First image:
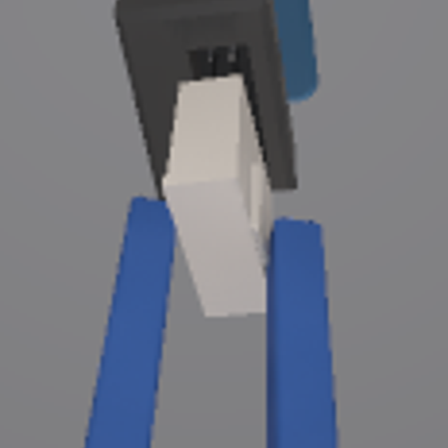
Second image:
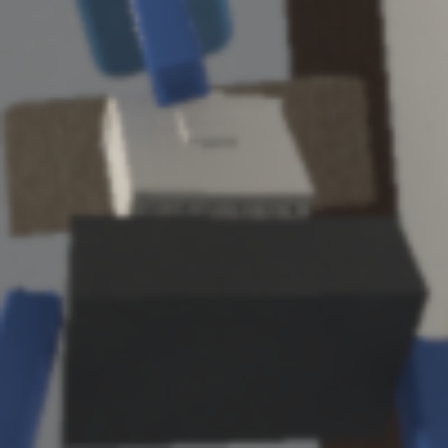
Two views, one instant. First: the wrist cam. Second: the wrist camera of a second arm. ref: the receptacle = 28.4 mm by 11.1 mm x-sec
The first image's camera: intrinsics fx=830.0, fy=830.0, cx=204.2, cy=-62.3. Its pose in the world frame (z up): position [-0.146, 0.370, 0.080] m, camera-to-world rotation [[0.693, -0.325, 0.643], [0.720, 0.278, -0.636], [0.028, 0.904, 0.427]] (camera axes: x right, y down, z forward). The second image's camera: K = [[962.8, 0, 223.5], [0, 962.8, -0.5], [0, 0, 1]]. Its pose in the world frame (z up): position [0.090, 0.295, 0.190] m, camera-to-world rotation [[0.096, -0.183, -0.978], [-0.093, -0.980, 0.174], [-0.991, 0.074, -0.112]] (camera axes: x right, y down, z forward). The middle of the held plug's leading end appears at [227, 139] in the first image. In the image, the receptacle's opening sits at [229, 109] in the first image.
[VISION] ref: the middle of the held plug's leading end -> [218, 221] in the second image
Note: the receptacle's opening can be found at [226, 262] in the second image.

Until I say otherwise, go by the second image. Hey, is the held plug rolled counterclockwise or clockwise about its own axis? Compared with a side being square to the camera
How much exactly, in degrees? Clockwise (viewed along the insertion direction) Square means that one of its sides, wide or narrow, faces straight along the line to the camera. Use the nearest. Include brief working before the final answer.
Across its leading end, its midline runs from [125, 220] to [307, 221]
Square to the camera, that would run from [128, 247] to [308, 195]
So it's rolled about 22° counterclockwise
Final answer: counterclockwise, 22 degrees
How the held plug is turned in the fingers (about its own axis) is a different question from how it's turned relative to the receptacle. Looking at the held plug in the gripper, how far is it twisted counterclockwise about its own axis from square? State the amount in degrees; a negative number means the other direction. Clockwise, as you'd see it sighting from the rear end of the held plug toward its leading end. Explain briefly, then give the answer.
Across its leading end, its midline runs from [125, 220] to [307, 221]
Square in the fingers, that would run from [127, 246] to [308, 197]
So it's rolled about 20° counterclockwise
Final answer: 20
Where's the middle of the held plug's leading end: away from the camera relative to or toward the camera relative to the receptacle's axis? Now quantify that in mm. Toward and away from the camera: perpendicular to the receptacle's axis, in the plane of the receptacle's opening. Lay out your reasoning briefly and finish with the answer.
The second image: leading end at [218, 221], receptacle at [226, 262]
The first image: leading end at [227, 139], receptacle at [229, 109]
Let g be the gap along the axis, d the offset away from the second image's camera, and s the offset to the right in the second image
s ≈ 0.0 mm
In the second image it looks 6.2 mm out along the axis: 0.72 g - 0.7 d = 6.2
In the first image it looks 0.0 mm across the axis (right is positive): -1.0 d + 0.07 s = 0.0
Solving: g = 8.6 mm, d = 0.0 mm
Final answer: 0.0 mm
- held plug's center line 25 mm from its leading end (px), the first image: [220, 250]
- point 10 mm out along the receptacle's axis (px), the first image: [227, 144]
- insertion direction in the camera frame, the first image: [0.06, -0.43, 0.90]
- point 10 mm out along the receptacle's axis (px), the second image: [217, 214]
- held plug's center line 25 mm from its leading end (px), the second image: [191, 122]
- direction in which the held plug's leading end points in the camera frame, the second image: [0.19, 0.49, -0.85]
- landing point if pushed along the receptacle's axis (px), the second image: [226, 262]
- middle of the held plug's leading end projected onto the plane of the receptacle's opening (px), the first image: [229, 109]
